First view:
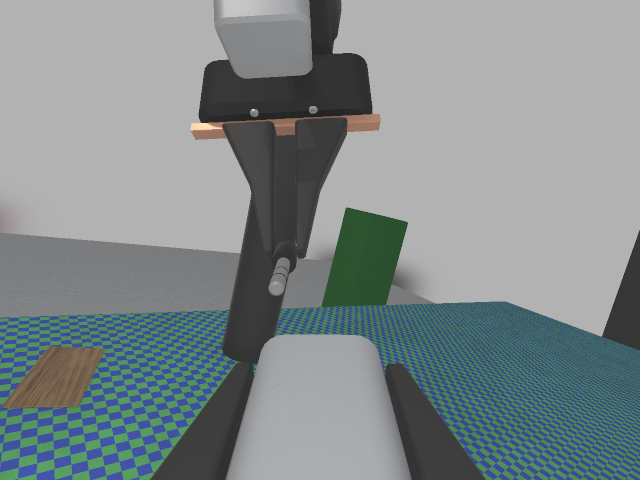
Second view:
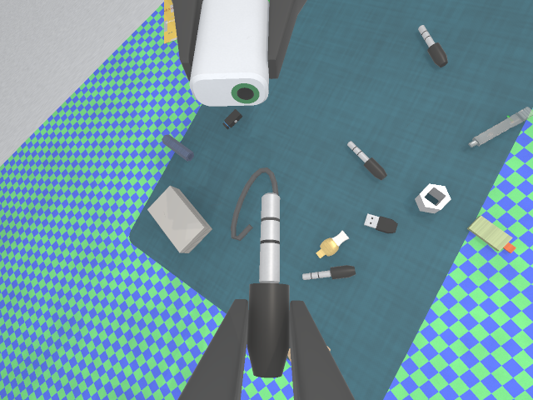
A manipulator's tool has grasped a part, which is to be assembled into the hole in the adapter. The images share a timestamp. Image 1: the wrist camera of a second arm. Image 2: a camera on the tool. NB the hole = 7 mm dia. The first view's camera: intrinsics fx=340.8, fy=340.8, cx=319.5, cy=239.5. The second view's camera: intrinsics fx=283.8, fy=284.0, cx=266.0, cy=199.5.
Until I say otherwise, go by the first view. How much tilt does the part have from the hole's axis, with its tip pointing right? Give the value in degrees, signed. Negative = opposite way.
0

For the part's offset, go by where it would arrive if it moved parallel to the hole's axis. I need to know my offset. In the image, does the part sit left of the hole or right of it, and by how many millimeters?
Left of it, 11.0 mm

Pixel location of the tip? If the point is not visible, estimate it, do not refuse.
(276, 289)

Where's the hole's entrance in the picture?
(295, 362)

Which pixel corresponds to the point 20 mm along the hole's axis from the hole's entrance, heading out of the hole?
(300, 323)

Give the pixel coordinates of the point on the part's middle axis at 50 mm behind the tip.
(287, 249)

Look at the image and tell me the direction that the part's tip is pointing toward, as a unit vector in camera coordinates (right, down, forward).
[0.00, 0.29, -0.96]

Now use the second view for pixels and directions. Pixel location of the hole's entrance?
(245, 93)

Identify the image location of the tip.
(270, 195)

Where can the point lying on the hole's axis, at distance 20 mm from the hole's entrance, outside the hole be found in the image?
(242, 134)

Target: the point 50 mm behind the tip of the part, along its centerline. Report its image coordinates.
(268, 359)

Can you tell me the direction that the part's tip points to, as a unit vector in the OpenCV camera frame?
[0.02, -0.93, 0.37]

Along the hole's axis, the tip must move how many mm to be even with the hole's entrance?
45.3 mm

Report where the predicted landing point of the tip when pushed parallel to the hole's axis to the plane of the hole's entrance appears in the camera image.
(272, 92)

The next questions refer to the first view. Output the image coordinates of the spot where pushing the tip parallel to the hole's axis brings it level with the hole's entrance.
(255, 361)

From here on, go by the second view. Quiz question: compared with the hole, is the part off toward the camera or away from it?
Toward it

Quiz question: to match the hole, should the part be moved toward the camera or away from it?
Away from it
